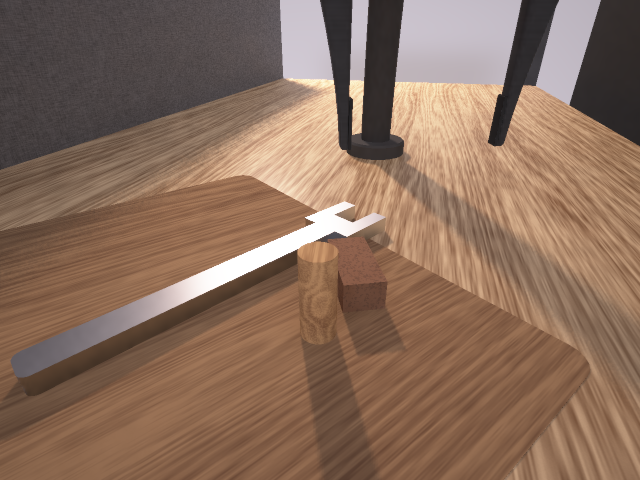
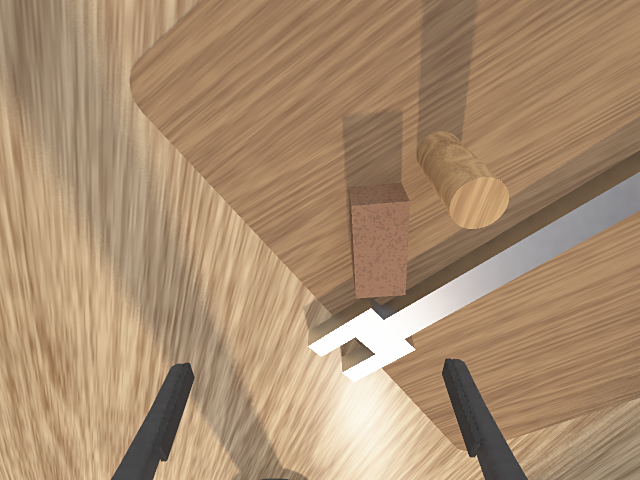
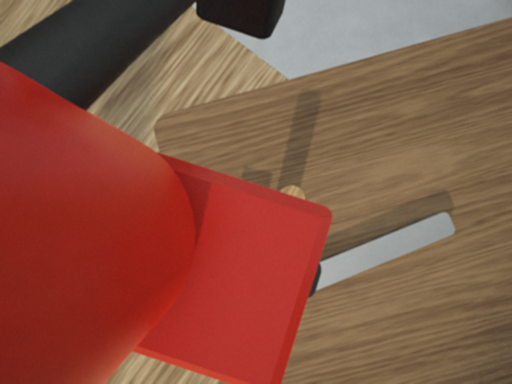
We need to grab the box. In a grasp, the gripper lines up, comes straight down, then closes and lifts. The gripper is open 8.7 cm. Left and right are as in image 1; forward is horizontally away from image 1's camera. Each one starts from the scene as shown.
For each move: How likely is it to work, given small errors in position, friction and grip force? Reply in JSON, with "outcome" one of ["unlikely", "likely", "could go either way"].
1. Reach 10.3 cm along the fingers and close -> {"outcome": "unlikely"}
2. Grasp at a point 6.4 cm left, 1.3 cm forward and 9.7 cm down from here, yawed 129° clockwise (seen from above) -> {"outcome": "unlikely"}
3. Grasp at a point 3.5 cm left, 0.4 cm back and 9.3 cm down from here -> {"outcome": "likely"}
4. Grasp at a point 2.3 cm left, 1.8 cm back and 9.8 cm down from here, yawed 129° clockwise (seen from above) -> {"outcome": "unlikely"}
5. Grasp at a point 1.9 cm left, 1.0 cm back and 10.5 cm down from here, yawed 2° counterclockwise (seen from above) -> {"outcome": "likely"}
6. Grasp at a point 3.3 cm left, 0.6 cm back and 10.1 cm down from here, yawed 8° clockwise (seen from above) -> {"outcome": "likely"}
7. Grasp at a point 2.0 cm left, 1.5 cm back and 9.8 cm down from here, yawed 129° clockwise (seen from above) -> {"outcome": "unlikely"}
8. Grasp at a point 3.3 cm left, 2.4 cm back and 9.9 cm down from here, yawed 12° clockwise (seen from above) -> {"outcome": "unlikely"}
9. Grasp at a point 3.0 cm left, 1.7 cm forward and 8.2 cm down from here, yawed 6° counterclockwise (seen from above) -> {"outcome": "unlikely"}
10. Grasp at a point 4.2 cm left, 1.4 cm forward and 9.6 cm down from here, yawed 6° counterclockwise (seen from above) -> {"outcome": "likely"}
